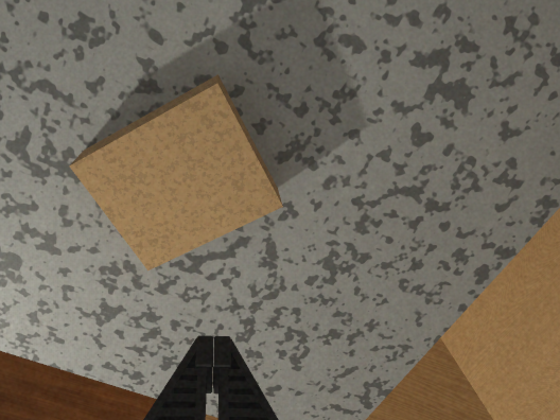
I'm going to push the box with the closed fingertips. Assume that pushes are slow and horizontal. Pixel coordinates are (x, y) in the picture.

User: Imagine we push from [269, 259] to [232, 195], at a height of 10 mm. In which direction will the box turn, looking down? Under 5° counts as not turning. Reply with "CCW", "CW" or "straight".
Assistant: CCW
